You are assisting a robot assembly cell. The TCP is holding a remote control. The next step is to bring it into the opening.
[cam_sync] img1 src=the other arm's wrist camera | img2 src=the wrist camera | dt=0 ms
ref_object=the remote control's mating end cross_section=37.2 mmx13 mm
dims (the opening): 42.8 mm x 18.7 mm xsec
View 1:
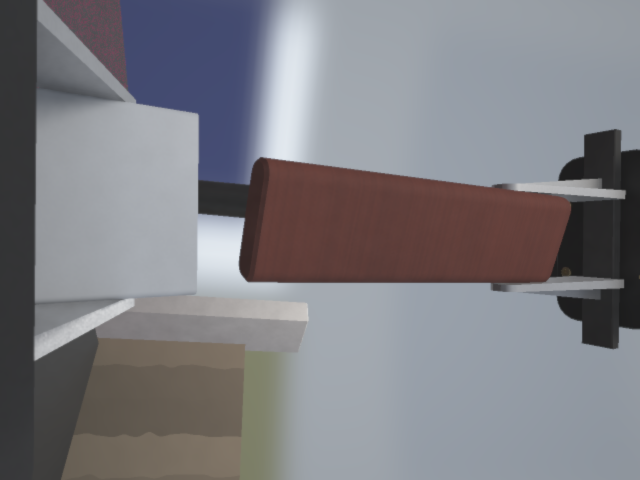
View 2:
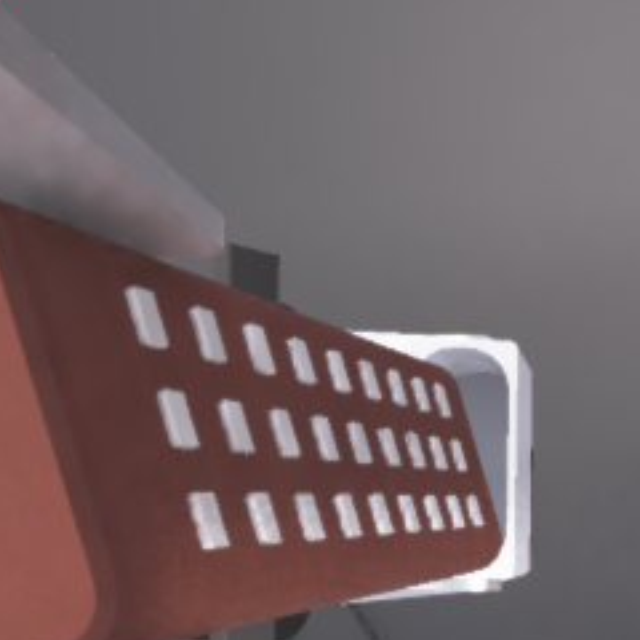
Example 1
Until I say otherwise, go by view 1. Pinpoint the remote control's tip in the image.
[250, 220]
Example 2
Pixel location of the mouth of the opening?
[183, 206]
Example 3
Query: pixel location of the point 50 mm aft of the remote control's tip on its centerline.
[390, 229]
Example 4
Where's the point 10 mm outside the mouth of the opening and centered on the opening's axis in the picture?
[218, 207]
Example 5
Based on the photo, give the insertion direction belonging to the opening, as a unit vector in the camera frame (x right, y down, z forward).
[-0.82, -0.01, -0.57]
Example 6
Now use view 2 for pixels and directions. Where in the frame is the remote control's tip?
[446, 470]
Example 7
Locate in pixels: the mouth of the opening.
[459, 459]
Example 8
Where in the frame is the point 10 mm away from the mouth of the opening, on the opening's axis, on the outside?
[452, 455]
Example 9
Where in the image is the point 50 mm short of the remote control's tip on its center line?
[349, 462]
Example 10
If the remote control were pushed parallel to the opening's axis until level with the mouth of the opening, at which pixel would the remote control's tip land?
[461, 476]
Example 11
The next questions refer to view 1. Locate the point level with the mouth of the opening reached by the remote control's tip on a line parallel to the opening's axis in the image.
[182, 218]
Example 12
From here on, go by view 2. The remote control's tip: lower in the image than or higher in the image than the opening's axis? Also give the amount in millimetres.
Lower, 3.3 mm
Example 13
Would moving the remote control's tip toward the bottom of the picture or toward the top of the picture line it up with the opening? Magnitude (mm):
Up, 3.3 mm
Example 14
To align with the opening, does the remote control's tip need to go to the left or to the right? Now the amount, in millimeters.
Left, 0.5 mm
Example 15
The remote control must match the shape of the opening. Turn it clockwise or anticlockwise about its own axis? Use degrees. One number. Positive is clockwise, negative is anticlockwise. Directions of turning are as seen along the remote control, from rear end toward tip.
17
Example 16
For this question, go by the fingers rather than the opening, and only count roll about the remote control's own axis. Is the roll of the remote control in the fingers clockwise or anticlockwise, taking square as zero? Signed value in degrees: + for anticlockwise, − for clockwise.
17
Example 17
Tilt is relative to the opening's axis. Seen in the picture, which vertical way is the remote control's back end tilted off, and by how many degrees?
Down, 2°
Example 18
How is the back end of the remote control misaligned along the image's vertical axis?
Tilted down
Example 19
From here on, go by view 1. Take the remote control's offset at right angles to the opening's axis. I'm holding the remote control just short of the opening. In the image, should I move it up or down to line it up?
up
